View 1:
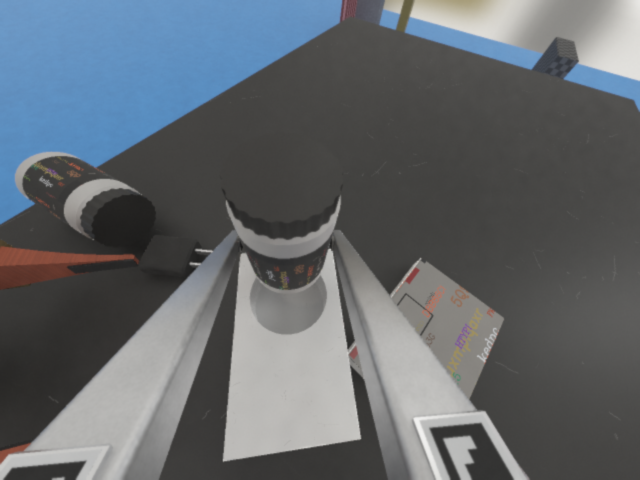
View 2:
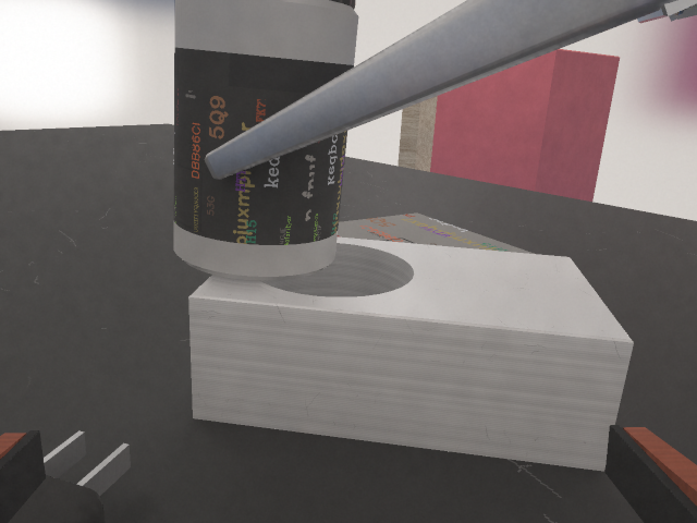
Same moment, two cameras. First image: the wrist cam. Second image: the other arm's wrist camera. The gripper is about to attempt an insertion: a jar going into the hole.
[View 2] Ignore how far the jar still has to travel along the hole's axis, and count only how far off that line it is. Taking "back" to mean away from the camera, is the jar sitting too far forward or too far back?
too far back

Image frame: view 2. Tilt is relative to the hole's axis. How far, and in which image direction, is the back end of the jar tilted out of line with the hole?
3° to the right

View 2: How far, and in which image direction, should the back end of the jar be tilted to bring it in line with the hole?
3° to the left

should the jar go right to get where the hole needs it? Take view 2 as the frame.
yes
